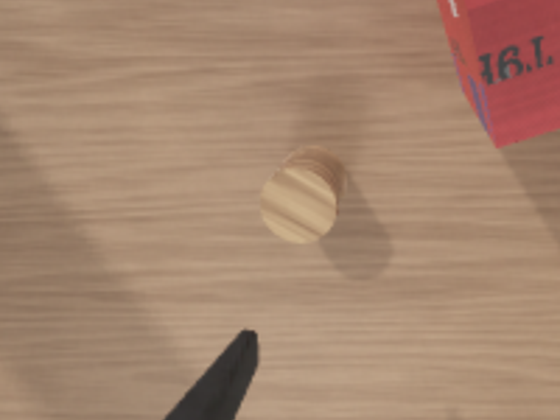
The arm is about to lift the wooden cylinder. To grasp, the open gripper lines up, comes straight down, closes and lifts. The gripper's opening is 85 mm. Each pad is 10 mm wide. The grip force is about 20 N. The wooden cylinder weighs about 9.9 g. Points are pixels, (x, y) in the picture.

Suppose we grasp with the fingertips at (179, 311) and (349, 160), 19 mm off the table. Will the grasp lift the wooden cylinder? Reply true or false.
true
